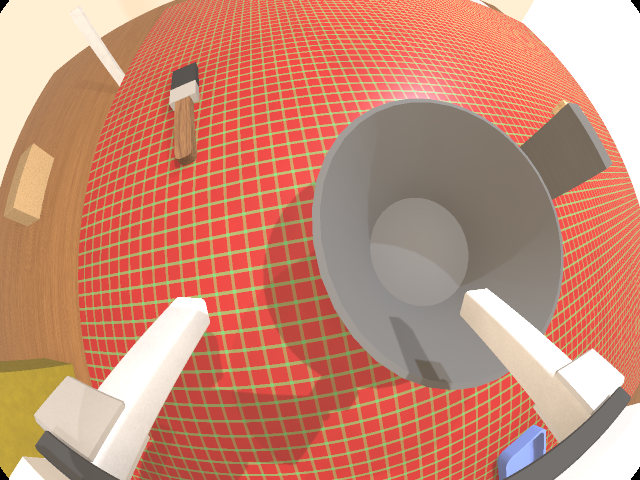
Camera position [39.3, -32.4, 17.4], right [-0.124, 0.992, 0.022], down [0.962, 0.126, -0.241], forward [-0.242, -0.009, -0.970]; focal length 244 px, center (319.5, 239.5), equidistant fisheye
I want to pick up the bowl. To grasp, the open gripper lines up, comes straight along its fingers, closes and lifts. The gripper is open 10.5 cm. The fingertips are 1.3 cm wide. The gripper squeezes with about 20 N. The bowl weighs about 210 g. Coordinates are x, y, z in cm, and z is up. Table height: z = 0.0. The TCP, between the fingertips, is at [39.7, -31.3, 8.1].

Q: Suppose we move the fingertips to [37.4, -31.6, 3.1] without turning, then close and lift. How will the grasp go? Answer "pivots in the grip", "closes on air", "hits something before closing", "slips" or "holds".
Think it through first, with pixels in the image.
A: Open fingertips: [245, 268] and [415, 265]
Their height above the table: 3.1 cm
Way in: clear.
The fingers overlap it by 5.1 cm from their tips.
Width at the pads: 2.4 cm
Once gripped, the pads press on it about 30° from head-on.
Weight: about 210 g
Center of mass: [441, 240]
That's more twist than the pads can resist.
Answer: pivots in the grip

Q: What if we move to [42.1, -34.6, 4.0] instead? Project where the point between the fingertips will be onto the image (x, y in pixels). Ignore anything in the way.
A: [267, 343]

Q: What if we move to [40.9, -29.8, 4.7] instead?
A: [361, 333]

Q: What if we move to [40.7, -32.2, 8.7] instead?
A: [315, 338]

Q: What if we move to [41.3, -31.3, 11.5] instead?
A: [348, 383]

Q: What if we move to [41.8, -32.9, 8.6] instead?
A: [291, 364]

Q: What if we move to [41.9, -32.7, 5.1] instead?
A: [301, 349]

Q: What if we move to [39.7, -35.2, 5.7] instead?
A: [254, 299]

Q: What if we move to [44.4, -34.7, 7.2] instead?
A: [248, 402]
